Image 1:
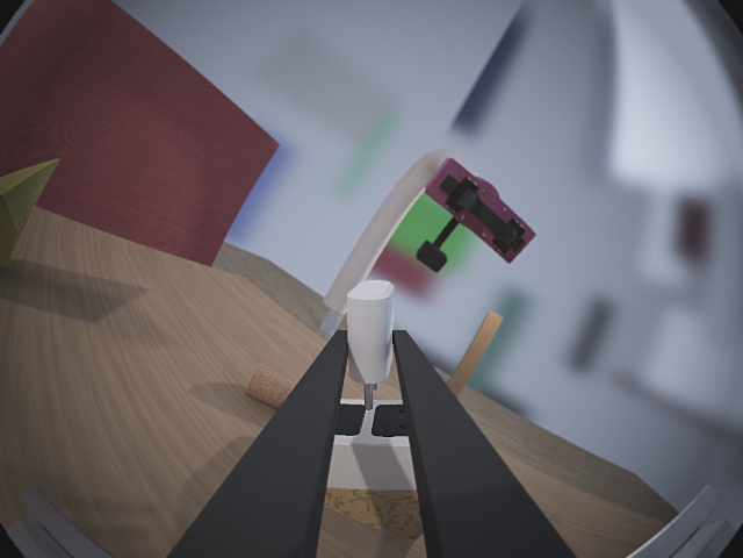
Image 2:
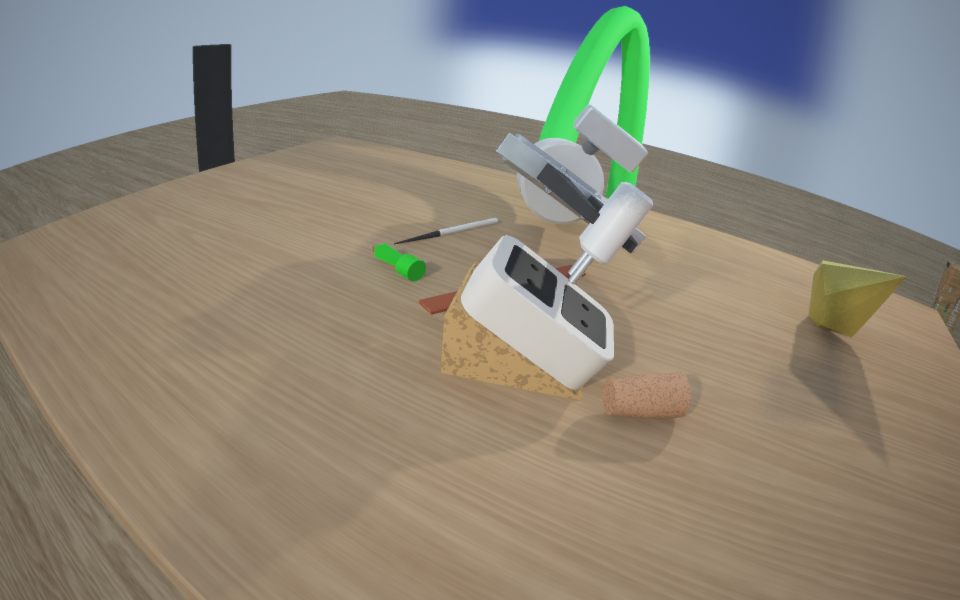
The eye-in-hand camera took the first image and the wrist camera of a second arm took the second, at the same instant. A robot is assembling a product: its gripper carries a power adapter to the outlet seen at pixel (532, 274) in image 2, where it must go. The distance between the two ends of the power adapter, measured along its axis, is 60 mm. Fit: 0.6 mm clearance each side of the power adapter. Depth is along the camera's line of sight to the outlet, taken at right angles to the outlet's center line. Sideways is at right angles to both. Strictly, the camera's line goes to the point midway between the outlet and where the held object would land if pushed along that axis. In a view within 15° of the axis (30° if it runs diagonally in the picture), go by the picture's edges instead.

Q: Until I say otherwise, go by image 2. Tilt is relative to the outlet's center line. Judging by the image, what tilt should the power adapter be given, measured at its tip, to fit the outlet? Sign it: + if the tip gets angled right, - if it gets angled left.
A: -5°
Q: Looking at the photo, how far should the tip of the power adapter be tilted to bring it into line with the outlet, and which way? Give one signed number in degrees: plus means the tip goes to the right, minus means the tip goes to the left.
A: -5°
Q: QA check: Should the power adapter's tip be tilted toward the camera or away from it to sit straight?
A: The tip should be tilted 12° away from the camera.
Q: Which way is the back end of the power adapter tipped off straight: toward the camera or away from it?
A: The back end is tipped away from the camera.
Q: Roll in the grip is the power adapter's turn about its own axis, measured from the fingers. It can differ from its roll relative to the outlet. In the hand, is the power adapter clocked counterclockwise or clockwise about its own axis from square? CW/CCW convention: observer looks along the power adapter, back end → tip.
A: clockwise
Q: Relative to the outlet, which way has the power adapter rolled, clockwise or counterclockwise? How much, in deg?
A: 5° clockwise
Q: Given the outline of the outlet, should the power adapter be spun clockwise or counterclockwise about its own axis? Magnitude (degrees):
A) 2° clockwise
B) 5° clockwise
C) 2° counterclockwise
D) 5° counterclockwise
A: D
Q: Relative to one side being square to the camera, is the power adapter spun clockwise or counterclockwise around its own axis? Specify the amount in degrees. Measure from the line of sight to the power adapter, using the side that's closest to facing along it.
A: 8° counterclockwise
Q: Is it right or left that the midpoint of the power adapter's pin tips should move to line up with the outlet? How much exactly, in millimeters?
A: 16.6 mm left
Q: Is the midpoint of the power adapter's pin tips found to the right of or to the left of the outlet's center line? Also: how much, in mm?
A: 16.6 mm right
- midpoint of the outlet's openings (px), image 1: (404, 418)
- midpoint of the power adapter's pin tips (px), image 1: (372, 397)
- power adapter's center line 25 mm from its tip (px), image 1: (372, 356)
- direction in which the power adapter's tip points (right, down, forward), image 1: [0.00, 0.99, 0.17]
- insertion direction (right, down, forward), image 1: [0.02, 1.00, -0.05]
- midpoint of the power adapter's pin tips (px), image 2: (570, 278)
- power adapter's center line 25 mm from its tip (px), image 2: (599, 242)
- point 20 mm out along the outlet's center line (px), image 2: (556, 249)
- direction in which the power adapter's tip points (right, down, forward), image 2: [-0.57, 0.76, 0.29]
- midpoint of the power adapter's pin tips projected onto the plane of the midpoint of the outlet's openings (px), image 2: (556, 293)
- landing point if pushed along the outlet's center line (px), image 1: (372, 418)
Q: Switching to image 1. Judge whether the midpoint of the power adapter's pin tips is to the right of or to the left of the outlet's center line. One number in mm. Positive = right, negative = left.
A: -16.9
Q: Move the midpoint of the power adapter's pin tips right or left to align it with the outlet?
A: right
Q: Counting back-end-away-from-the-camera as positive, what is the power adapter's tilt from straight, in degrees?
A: -13 degrees
